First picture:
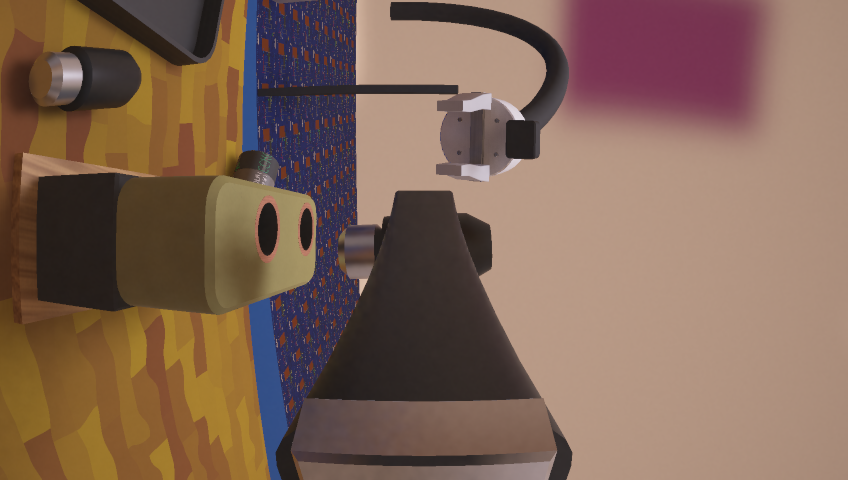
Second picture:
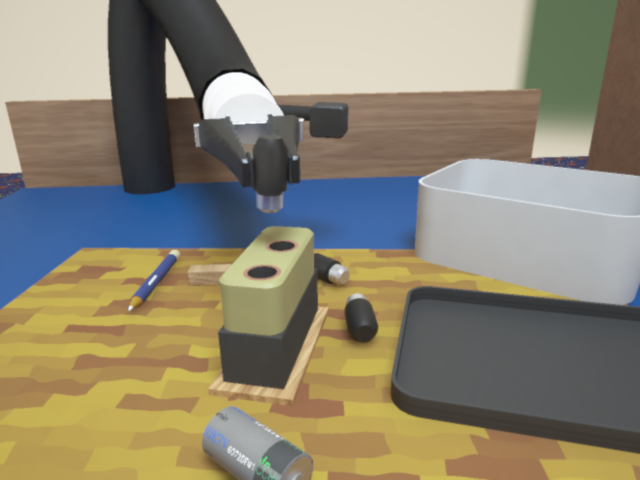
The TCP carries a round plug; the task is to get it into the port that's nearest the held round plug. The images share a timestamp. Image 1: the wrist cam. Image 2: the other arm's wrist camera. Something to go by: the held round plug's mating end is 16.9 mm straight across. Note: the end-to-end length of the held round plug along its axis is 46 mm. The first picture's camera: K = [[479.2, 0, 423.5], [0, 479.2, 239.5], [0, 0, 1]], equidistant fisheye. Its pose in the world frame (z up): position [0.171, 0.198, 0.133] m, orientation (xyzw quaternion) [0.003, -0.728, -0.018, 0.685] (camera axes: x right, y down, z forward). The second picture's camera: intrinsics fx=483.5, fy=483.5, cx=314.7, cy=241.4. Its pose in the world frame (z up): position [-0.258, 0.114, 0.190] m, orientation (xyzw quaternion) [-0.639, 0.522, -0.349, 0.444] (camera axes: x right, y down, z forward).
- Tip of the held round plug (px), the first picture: (342, 252)
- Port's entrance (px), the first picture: (268, 229)
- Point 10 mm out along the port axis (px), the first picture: (297, 229)
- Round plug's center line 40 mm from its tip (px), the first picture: (470, 247)
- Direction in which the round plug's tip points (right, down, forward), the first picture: [-1.00, 0.04, 0.05]
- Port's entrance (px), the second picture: (281, 245)
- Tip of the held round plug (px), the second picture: (269, 209)
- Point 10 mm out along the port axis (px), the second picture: (281, 231)
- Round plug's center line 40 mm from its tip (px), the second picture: (270, 147)
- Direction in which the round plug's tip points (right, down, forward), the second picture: [-0.05, 0.92, 0.39]
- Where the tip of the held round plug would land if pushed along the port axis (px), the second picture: (271, 245)
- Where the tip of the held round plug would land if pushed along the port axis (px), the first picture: (269, 249)
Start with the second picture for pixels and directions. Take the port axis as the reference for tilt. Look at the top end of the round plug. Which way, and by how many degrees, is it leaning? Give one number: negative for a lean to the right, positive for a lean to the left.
-4°
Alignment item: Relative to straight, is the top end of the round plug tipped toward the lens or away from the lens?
The top end is tipped 2° toward the lens.
